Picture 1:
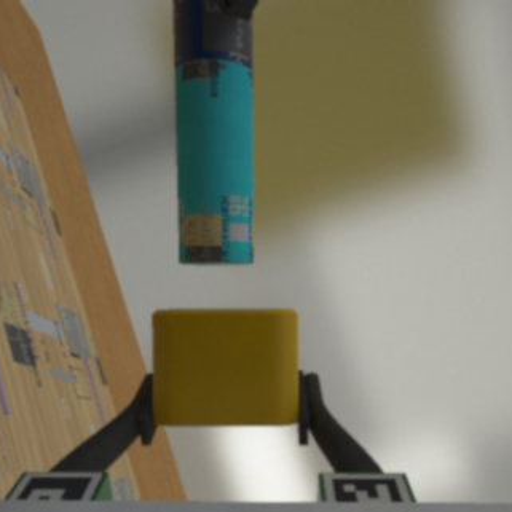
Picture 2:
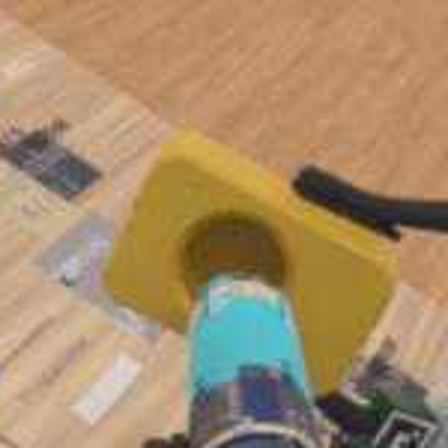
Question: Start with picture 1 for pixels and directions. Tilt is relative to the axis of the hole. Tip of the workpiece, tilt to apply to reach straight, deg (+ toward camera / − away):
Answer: 5.4°

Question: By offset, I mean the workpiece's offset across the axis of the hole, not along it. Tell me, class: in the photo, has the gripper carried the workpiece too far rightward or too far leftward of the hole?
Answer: It has carried it too far leftward.

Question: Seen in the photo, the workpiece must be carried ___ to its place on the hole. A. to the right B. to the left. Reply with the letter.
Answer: A

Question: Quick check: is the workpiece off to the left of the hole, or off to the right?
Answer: It's off to the left.

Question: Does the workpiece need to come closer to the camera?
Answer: No.
